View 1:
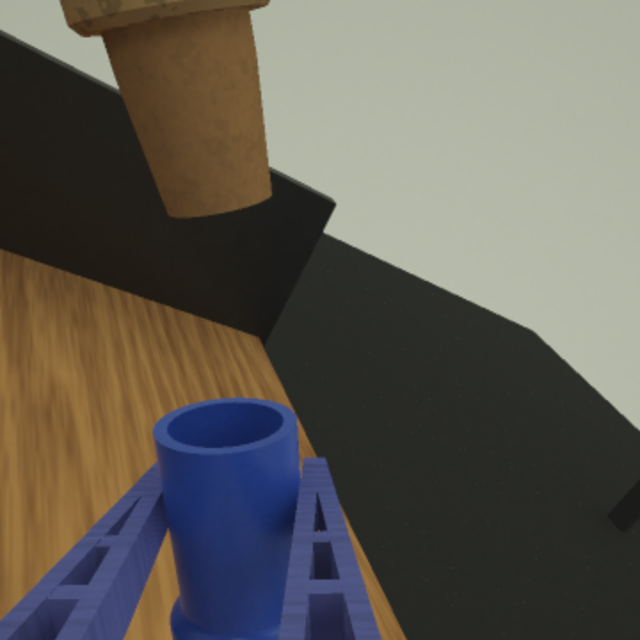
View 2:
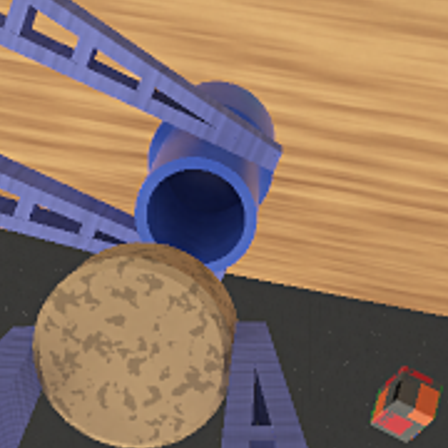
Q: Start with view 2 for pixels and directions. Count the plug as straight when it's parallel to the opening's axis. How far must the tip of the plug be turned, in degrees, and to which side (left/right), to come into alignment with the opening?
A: 3.9 degrees, left
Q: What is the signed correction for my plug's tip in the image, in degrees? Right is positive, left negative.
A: -3.9°
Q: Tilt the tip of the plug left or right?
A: Left
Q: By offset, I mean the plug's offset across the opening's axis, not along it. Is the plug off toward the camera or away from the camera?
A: away from the camera
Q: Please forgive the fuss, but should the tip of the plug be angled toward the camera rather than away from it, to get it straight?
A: Yes
